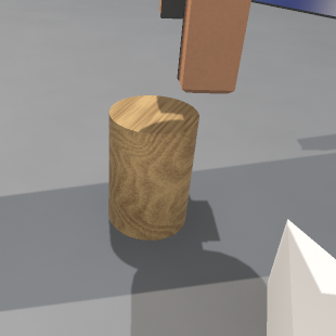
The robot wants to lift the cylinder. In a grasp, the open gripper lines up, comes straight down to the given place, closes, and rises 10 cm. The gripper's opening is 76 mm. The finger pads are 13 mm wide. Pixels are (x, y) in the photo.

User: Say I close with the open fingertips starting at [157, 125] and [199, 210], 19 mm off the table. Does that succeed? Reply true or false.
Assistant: false
